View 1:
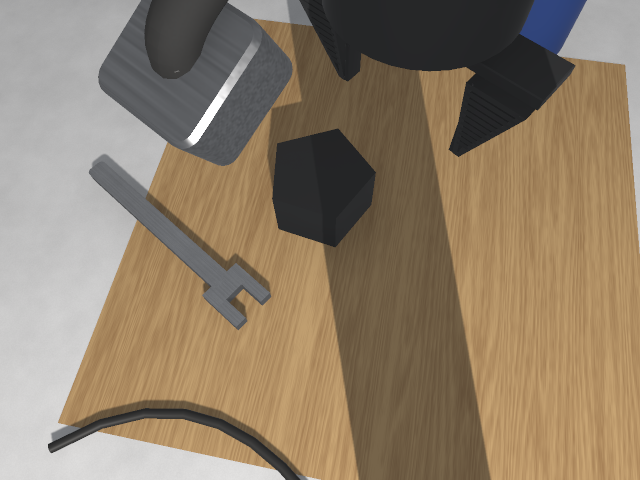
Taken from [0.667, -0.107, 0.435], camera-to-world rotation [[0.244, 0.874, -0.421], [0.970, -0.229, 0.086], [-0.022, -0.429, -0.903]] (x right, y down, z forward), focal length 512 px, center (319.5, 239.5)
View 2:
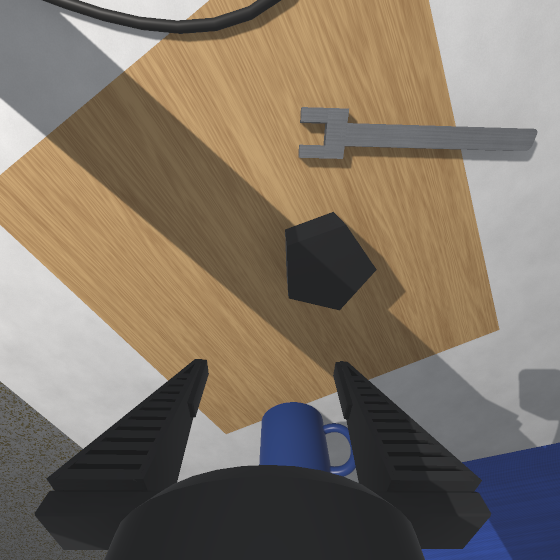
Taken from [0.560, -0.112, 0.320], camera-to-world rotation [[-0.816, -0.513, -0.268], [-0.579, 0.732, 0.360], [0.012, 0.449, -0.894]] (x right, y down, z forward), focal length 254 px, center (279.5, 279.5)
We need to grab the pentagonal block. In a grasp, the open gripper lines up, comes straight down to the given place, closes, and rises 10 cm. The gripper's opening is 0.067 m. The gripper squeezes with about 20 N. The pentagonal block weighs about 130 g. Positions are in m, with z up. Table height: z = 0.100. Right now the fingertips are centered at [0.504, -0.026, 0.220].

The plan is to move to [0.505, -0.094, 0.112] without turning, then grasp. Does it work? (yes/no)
no
